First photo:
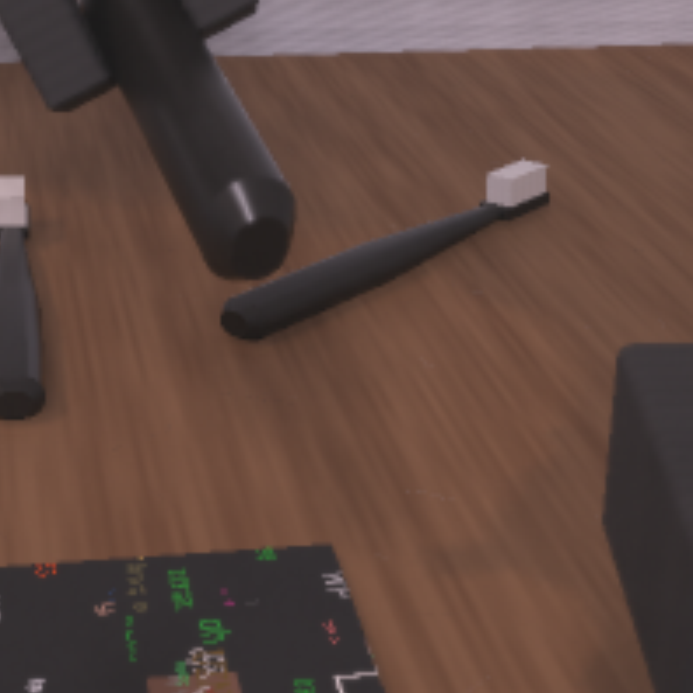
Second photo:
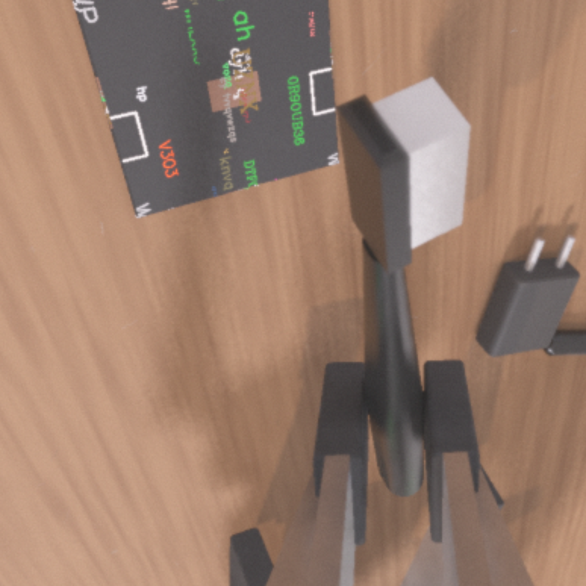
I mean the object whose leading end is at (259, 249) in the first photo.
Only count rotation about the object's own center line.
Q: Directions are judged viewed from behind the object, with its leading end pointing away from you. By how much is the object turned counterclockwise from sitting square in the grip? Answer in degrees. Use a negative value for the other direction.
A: 29

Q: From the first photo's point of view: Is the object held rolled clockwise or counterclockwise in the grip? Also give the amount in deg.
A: 29° clockwise

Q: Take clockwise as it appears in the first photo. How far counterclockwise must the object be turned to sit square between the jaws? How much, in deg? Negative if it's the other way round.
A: 29

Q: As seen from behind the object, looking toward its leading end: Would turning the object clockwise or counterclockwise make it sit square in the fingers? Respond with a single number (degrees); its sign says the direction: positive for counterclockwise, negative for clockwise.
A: -29
